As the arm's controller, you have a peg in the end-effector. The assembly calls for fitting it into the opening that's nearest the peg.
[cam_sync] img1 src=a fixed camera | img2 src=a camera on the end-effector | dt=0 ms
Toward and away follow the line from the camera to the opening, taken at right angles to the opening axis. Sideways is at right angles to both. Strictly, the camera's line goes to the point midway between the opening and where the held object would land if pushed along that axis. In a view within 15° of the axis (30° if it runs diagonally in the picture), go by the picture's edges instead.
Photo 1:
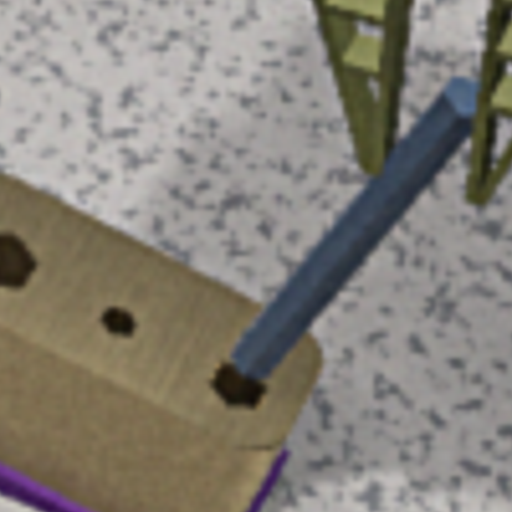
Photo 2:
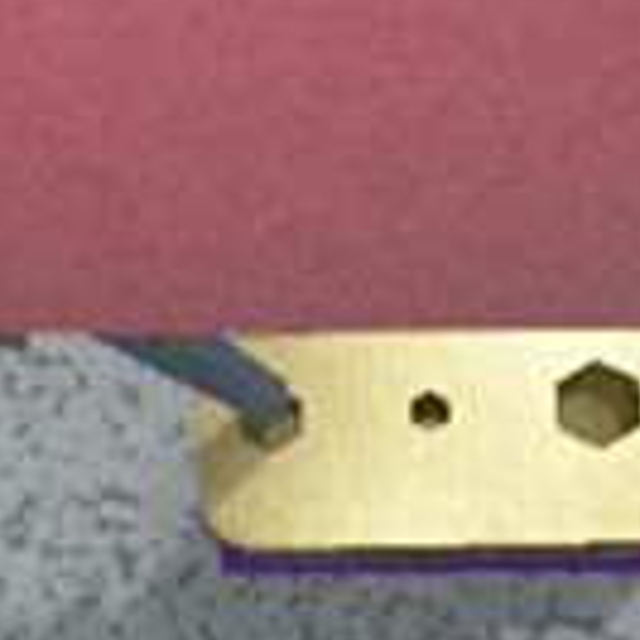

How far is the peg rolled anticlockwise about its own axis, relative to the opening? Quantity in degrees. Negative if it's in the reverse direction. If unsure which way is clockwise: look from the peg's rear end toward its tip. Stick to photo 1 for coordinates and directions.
0

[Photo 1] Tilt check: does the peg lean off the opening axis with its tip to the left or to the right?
left

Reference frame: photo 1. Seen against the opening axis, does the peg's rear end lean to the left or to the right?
right
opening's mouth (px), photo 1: (239, 385)
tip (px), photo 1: (252, 359)
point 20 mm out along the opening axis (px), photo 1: (274, 317)
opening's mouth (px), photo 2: (270, 418)
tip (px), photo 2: (262, 396)
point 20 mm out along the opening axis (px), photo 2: (253, 395)
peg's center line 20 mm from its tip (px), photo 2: (223, 373)
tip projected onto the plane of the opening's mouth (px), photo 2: (270, 407)
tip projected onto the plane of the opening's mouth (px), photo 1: (235, 391)
